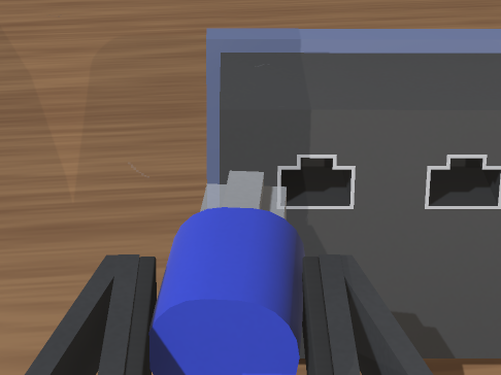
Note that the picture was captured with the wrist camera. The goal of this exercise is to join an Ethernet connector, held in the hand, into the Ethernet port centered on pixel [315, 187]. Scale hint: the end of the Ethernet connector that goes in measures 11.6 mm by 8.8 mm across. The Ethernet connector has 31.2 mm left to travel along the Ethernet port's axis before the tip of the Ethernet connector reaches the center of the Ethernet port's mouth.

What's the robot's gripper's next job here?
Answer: Tilt the Ethernet connector's rear end 4.5 degrees right and 4.1 degrees away from the camera, pivoting on its leading end. Move the Ethernet connector 11.2 mm right and 15.1 mm away from the camera. Then push it straight in.

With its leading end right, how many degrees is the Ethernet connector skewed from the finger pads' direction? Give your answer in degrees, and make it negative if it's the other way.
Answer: 4.8

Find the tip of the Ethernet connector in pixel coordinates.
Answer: (246, 205)

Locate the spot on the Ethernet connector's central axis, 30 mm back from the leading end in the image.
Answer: (229, 312)

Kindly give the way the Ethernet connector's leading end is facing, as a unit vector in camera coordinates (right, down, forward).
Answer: [0.08, -0.28, 0.96]

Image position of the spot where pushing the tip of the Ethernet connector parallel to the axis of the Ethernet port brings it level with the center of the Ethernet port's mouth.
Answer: (244, 114)
